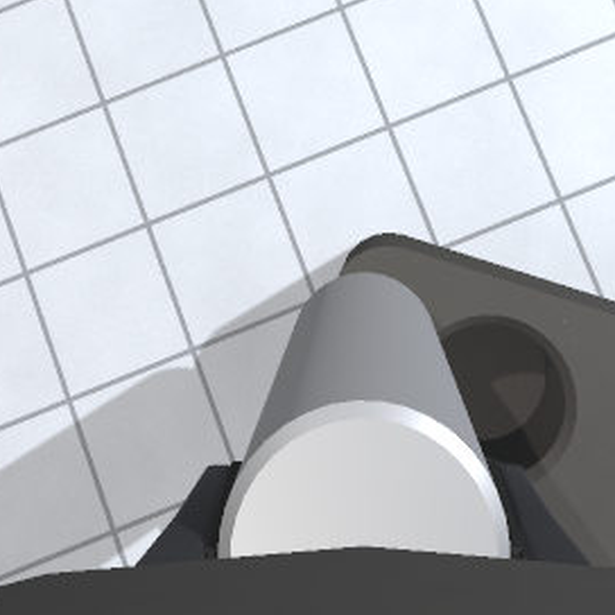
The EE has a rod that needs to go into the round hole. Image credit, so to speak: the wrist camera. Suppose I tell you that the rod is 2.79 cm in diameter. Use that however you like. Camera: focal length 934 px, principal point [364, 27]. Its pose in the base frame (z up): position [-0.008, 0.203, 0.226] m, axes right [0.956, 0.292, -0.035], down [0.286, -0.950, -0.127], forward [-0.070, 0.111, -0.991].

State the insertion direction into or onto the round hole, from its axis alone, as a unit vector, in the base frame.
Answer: [0.00, 0.00, -1.00]
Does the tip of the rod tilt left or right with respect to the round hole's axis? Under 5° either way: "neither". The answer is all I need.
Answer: neither
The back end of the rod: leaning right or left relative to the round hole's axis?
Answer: right
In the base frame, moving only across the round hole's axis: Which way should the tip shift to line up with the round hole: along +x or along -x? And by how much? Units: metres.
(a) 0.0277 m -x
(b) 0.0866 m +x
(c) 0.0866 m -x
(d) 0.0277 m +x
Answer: d
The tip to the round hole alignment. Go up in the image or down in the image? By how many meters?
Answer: down, 0.0127 m
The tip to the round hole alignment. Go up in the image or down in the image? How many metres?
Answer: down, 0.0127 m
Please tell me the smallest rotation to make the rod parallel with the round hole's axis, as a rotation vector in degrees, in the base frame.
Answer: [0, -2, 0]
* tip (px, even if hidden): [364, 345]
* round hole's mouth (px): [490, 403]
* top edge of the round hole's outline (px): [489, 325]
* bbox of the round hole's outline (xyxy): [415, 325, 566, 482]
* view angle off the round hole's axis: 15°
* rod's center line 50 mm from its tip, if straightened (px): [351, 419]
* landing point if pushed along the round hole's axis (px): [365, 336]
